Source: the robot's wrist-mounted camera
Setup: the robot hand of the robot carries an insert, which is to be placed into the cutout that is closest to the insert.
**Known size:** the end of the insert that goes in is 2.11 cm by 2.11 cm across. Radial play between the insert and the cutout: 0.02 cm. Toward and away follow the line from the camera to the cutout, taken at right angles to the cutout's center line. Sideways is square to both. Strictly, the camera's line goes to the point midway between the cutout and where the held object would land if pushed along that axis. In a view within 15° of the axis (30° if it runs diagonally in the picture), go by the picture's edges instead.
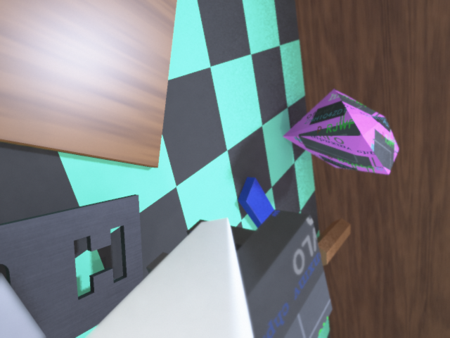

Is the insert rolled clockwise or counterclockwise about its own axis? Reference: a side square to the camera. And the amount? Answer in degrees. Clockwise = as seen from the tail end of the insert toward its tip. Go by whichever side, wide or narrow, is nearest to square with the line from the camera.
clockwise, 35°
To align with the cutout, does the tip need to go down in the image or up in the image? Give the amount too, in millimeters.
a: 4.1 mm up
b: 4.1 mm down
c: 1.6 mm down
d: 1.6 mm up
b
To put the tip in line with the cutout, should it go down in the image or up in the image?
down
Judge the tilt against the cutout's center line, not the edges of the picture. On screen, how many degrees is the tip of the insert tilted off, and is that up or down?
4°, up
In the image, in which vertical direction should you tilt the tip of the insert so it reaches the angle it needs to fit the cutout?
Down
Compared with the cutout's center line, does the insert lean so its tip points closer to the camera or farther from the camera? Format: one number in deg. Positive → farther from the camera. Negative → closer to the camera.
7
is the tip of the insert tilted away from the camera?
yes
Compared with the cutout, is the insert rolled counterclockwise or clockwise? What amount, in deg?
counterclockwise, 22°
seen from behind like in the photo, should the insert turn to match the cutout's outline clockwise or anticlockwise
clockwise
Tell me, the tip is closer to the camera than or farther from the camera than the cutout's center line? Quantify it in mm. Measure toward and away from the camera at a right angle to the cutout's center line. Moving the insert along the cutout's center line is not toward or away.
closer, 8.4 mm
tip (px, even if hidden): (184, 269)
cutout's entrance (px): (102, 260)
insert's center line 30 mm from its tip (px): (274, 302)
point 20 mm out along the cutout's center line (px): (139, 271)
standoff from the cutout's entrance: 45.0 mm
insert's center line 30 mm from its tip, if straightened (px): (282, 296)
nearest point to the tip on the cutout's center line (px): (196, 288)
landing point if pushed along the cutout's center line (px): (89, 244)
